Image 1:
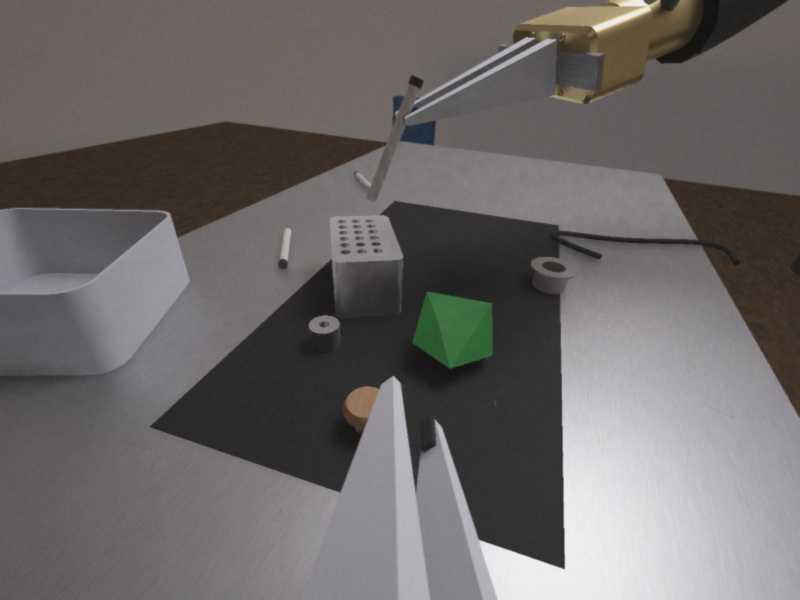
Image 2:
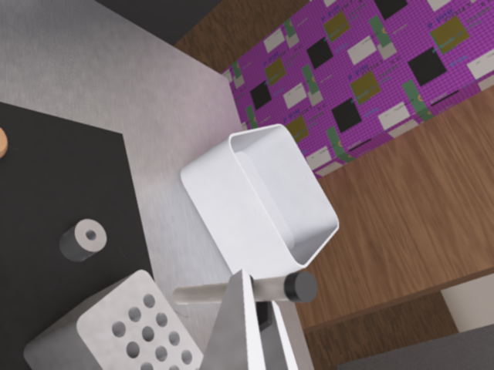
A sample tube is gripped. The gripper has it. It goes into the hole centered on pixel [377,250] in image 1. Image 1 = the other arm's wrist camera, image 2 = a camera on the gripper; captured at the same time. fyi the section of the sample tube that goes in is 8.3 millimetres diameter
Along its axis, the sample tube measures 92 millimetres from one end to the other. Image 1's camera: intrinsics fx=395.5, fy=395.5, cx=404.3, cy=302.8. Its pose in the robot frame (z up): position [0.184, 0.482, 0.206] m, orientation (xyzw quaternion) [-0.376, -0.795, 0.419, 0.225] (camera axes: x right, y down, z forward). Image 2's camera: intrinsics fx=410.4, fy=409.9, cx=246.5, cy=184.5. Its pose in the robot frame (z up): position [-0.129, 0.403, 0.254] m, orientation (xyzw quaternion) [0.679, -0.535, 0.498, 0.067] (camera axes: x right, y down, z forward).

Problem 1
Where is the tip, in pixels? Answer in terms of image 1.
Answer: [370, 200]
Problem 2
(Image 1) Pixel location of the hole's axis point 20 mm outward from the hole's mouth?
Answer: [377, 229]
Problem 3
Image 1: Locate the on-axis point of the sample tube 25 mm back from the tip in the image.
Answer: [382, 169]
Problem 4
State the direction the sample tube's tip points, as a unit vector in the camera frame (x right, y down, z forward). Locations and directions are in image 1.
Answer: [-0.39, 0.83, 0.39]
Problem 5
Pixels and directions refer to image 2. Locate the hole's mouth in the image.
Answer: [118, 329]
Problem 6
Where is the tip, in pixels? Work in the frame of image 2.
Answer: [179, 295]
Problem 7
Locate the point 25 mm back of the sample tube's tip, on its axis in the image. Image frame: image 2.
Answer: [203, 293]
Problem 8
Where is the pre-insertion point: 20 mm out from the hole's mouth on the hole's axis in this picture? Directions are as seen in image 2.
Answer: [141, 318]
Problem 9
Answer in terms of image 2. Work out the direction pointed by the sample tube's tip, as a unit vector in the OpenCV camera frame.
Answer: [-0.58, 0.24, 0.78]
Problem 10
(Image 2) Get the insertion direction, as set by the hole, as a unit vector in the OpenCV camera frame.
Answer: [-0.75, 0.44, 0.49]
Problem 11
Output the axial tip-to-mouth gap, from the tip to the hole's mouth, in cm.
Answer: 4.55
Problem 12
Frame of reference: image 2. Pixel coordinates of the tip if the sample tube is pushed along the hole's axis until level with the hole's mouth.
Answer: [124, 320]
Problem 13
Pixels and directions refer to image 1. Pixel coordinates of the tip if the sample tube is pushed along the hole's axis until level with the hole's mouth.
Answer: [371, 251]
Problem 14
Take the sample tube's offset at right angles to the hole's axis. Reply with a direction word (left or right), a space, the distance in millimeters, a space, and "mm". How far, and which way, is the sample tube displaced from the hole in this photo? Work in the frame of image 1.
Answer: left 5.8 mm
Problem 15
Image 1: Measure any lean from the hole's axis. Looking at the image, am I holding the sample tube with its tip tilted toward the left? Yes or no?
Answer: Yes
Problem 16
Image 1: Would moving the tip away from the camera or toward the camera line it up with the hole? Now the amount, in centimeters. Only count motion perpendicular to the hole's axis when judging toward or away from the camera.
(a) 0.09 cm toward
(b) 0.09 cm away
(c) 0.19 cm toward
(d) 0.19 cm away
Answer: d
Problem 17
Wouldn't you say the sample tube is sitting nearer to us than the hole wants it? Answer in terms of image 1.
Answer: Yes
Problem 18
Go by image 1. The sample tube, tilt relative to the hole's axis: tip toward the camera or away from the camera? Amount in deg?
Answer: 6° toward
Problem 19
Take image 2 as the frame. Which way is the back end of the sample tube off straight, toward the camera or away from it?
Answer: Toward the camera, by 20°.
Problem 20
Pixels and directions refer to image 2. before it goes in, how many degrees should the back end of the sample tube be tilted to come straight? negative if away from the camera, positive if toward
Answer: -20°
